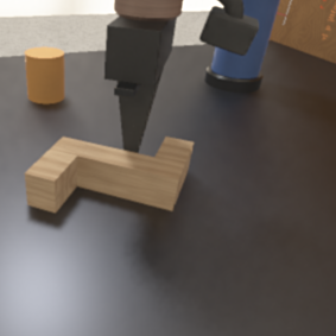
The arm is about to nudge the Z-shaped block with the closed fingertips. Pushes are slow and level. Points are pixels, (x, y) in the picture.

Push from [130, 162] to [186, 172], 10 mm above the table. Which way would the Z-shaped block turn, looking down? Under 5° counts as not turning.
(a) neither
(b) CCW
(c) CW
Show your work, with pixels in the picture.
In the picture, it goes mostly right.
The center of mass is at [114, 171]. Projected to the push's height, it's at [114, 178].
The push's line passes above the center of mass.
Pushing right, above the center of mass, turns it clockwise.
Answer: c
